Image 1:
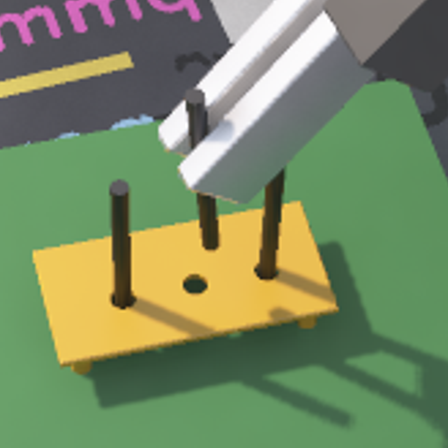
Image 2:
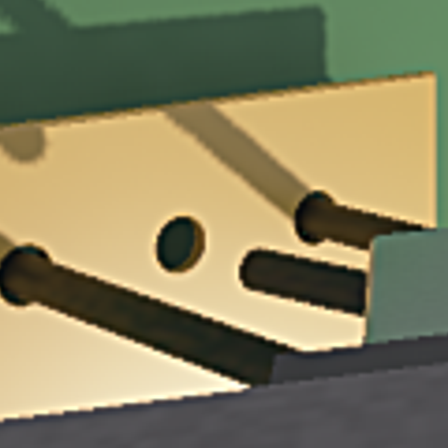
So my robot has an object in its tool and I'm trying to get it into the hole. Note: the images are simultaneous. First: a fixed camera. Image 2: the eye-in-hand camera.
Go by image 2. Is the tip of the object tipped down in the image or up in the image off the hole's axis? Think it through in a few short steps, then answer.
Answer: Tip at (255, 269)
10 mm back along its center line: (330, 286)
If it were straight, that would be at (323, 290)
The difference has a component of 6.0 px up in the image
At about 11.31 px/mm, that's 6.0 / 11.31 = 0.5 mm
Its tail end leans asin(0.5 / 10) = 3° that way, so its tip points down in the image
Answer: down

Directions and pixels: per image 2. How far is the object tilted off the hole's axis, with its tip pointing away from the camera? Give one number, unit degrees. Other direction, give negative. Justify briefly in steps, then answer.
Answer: If it were straight, the object would be seen about 39° from end-on
It's seen about 43° from end-on
Its tail end leans 43 - 39 = 4° away from the camera, so its tip points towards the camera
Answer: -4

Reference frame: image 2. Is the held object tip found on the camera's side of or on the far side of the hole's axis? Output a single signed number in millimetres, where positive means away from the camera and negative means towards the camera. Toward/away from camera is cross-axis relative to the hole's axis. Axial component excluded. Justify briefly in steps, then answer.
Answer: Image 2: tip at (255, 269), hole at (180, 244)
Image 1: tip at (211, 243), hole at (195, 284)
Let g be the gap along the axis, d the offset away from image 2's camera, and s the offset downward in image 2
s ≈ 0.1 mm
In image 2 it looks 7.3 mm out along the axis: 0.59 g + 0.81 d = 7.3
In image 1 it looks 3.2 mm across the axis (right is positive): -0.99 d + 0.15 s = 3.2
Solving: g = 16.8 mm, d = -3.2 mm
Answer: -3.2
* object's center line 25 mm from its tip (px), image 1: (204, 179)
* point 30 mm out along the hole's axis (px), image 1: (197, 206)
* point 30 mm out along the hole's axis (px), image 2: (372, 303)
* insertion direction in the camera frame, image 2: [-0.71, -0.10, 0.69]
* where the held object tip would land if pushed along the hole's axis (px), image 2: (154, 238)
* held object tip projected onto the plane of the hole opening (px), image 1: (209, 285)
